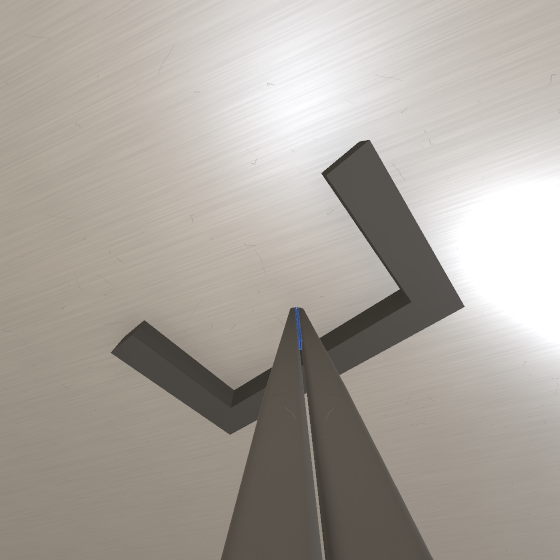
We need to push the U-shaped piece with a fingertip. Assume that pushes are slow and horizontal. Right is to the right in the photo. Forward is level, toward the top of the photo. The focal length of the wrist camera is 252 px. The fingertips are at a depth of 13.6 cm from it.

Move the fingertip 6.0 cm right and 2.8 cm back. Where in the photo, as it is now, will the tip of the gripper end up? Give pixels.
[396, 350]

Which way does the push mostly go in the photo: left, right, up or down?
right

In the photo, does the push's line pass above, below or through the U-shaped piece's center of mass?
Above it

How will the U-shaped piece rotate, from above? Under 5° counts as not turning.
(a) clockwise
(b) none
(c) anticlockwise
a

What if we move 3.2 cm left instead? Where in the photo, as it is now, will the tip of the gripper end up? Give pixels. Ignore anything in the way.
[236, 311]

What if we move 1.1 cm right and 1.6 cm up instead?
[321, 329]

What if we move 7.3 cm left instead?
[160, 311]

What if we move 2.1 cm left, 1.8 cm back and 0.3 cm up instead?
[257, 341]

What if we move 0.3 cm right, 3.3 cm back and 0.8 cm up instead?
[301, 368]
